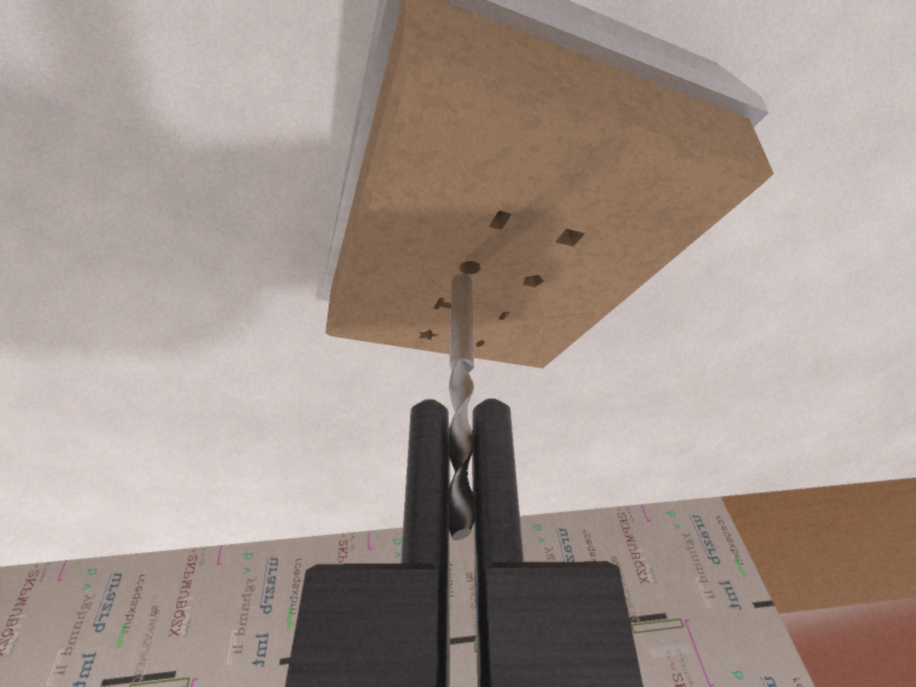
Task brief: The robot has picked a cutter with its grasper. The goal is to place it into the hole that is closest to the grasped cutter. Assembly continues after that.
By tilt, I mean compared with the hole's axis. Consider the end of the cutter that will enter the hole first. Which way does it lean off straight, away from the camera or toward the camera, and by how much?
Away from the camera, 15.4°
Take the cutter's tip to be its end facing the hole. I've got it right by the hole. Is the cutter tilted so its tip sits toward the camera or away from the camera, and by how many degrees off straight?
Tip away from the camera, 15.4°
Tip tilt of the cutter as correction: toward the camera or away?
As correction, the tip should be tilted 15.4° toward the camera.
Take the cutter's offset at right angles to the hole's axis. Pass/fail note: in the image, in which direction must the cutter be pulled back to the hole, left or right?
Right
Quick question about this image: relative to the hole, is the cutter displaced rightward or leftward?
It's displaced leftward.
